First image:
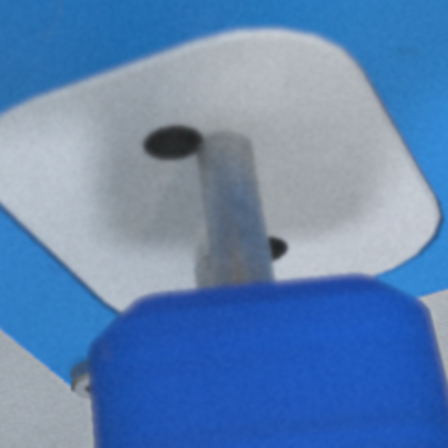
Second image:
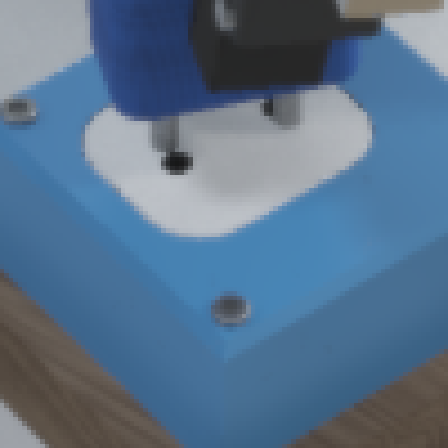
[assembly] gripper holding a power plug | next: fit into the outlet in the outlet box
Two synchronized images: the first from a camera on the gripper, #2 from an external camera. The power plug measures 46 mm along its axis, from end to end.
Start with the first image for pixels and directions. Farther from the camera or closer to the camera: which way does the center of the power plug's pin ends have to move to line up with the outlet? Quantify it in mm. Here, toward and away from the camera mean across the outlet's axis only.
0.1 mm closer
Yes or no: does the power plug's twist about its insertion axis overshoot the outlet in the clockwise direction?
Yes
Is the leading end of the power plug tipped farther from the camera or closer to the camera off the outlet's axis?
closer
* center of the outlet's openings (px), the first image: [219, 200]
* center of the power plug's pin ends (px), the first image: [220, 206]
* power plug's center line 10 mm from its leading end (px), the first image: [236, 316]
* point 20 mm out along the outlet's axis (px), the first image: [250, 428]
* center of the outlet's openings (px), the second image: [227, 135]
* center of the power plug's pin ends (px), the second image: [226, 132]
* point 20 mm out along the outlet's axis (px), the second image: [229, 39]
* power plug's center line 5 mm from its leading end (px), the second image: [226, 109]
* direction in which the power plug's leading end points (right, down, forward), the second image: [-0.02, 0.63, 0.77]
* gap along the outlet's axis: 0.5 mm
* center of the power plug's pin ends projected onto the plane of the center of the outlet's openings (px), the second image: [226, 135]
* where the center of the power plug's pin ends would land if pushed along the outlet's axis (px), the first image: [219, 200]
